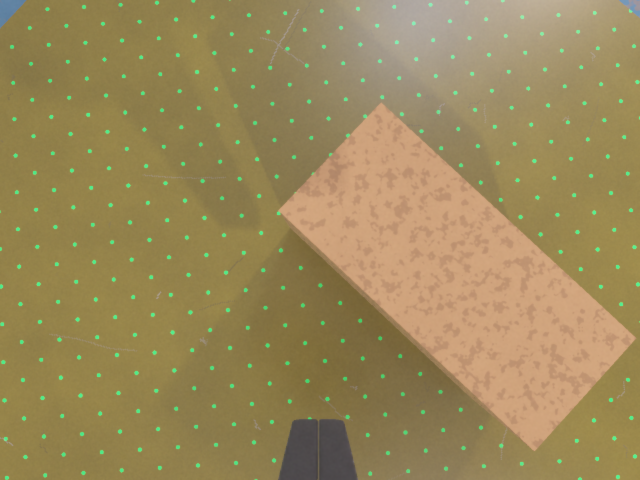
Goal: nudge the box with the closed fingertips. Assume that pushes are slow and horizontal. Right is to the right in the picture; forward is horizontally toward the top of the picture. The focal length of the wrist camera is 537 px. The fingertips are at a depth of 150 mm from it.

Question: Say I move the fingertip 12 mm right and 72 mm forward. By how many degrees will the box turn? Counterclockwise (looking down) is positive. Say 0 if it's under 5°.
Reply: -29

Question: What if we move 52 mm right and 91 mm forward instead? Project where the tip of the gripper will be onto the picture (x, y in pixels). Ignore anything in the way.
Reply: (499, 106)

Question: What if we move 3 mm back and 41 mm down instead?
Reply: (317, 402)

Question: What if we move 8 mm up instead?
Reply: (319, 435)
